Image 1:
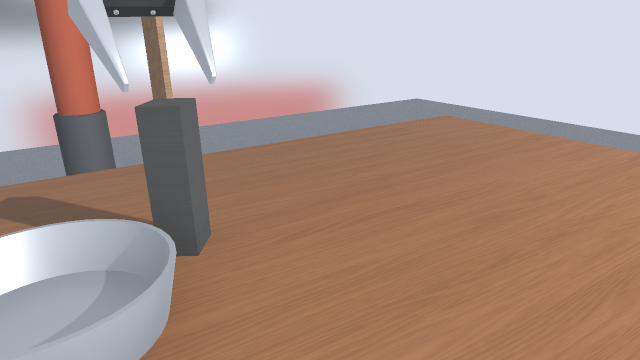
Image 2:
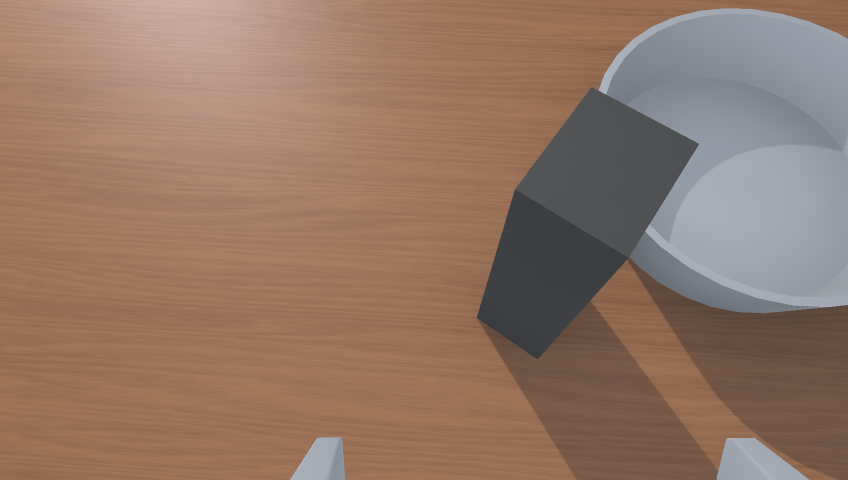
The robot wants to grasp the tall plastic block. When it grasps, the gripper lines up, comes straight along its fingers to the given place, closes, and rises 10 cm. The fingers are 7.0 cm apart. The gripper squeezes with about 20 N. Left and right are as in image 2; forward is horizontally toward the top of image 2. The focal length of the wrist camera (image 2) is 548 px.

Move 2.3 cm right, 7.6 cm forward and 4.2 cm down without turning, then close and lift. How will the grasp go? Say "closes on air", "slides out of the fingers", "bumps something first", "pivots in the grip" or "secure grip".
secure grip
